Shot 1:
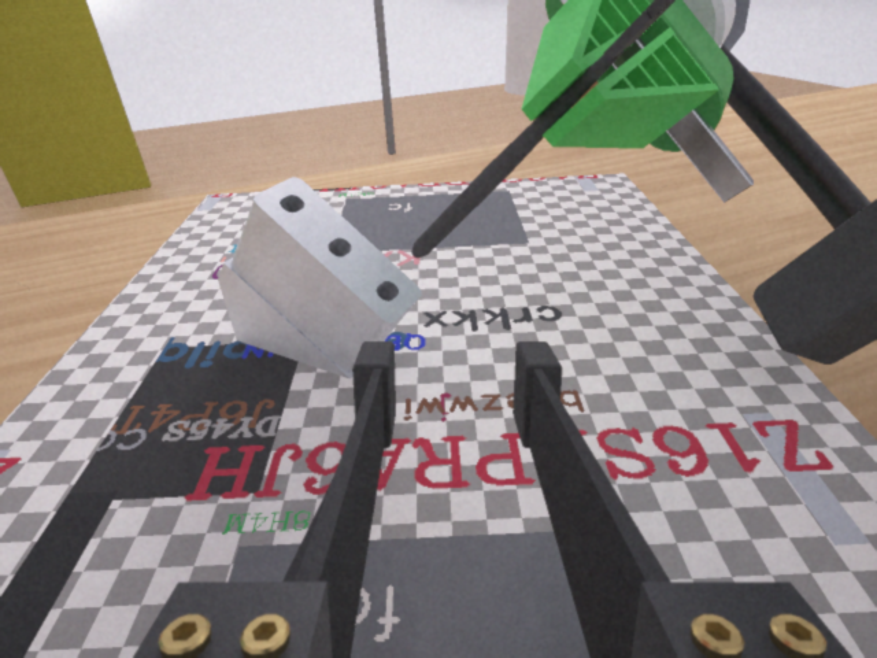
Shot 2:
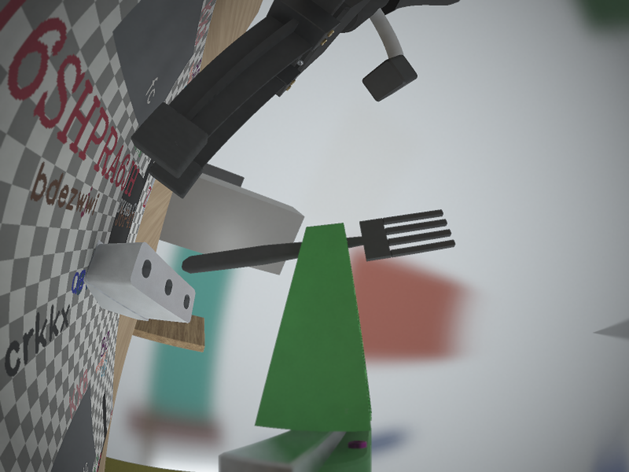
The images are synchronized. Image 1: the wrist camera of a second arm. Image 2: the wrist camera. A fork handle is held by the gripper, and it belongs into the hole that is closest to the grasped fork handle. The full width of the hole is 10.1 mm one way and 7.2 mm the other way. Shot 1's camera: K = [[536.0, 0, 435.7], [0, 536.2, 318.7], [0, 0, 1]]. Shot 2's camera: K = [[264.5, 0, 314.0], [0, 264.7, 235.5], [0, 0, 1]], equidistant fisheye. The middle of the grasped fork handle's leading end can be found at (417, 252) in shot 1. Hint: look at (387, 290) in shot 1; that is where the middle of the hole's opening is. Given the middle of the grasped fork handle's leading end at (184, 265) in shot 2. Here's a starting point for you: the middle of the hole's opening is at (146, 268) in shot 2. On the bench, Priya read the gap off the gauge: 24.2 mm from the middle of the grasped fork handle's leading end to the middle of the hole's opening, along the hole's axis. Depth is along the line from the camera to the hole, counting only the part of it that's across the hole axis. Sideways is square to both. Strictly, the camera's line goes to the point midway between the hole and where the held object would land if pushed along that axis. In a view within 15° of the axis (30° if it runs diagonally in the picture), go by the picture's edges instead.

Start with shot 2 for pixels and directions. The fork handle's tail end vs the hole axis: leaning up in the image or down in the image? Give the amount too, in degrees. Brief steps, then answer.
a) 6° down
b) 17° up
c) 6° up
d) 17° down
Leading end at (184, 265)
50 mm back along its center line: (281, 252)
If it were straight, that would be at (284, 264)
The difference has a component of 11.5 px up in the image
At about 2.33 px/mm, that's 11.5 / 2.33 = 4.9 mm
Its tail end leans asin(4.9 / 50) = 6° that way, so its leading end points down in the image
Answer: c

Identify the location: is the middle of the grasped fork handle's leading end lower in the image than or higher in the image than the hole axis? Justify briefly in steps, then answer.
Leading end at (184, 265), hole at (146, 268)
Gap along the axis ≈ 24.2 mm
Pushed straight in, it lands at (146, 265)
Its miss has a component of 3.3 px up in the image
Scale that way ≈ 1.92 px/mm
Offset = 3.3 / 1.92 = 1.7 mm
Answer: higher

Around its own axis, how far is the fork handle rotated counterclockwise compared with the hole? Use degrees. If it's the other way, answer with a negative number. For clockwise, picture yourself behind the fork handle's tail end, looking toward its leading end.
0

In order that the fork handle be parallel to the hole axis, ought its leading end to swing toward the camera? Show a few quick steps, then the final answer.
If it were straight, the fork handle would be seen about 59° from end-on
It's seen about 55° from end-on
Its tail end leans 59 - 55 = 4° toward the camera, so its leading end points away from the camera
Answer: yes
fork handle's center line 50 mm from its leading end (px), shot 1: (515, 152)
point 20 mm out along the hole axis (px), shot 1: (412, 257)
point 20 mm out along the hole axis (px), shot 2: (177, 269)
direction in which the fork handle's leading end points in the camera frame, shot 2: [-0.98, 0.15, 0.12]
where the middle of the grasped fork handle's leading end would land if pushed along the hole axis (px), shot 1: (386, 294)

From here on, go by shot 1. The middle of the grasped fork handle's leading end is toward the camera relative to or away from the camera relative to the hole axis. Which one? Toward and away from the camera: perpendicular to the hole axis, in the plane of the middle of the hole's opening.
toward

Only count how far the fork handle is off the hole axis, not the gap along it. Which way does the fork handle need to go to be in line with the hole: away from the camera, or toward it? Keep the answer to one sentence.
It needs to go away from the camera.
